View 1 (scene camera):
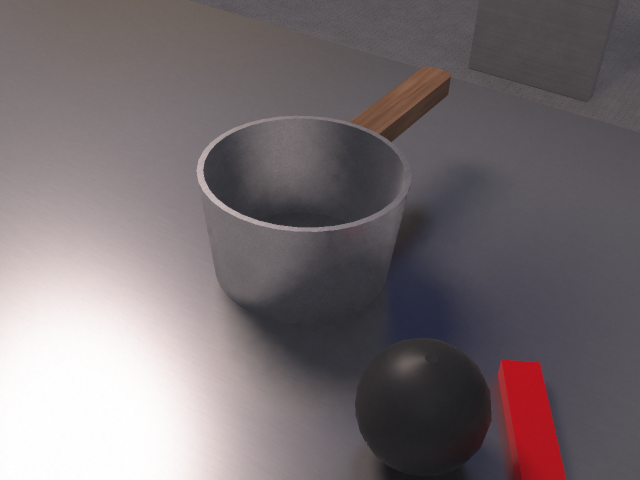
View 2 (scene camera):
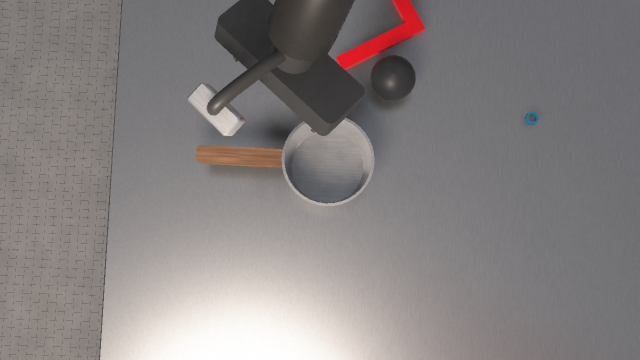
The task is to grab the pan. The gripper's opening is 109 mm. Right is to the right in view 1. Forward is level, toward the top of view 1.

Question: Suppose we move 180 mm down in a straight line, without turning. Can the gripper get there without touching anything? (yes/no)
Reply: yes
